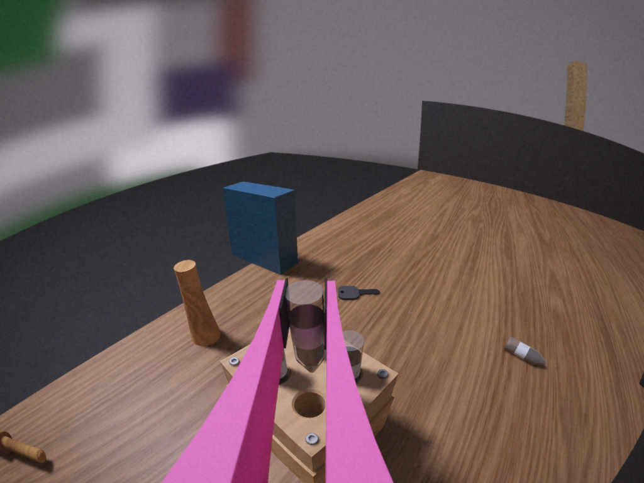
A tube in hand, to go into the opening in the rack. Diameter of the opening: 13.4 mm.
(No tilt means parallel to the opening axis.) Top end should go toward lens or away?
away
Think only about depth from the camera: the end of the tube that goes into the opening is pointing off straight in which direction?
Away from the camera
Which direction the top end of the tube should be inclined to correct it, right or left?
It should be inclined to the right.
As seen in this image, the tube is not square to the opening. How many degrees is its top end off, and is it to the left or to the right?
2 degrees, to the left
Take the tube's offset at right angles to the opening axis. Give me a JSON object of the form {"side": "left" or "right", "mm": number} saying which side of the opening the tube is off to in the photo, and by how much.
{"side": "right", "mm": 1.7}
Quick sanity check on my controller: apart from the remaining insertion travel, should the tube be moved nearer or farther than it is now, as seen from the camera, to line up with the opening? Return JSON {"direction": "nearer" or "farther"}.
{"direction": "nearer"}
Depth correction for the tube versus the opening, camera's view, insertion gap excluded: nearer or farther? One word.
nearer
